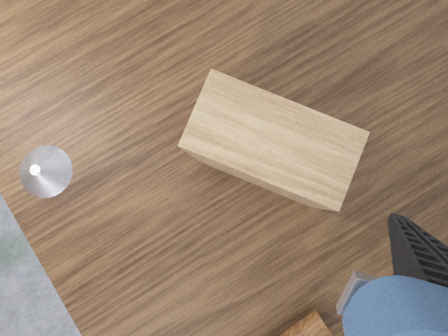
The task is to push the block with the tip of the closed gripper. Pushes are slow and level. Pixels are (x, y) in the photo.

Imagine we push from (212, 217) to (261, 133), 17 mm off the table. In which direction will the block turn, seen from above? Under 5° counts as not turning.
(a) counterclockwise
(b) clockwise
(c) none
b
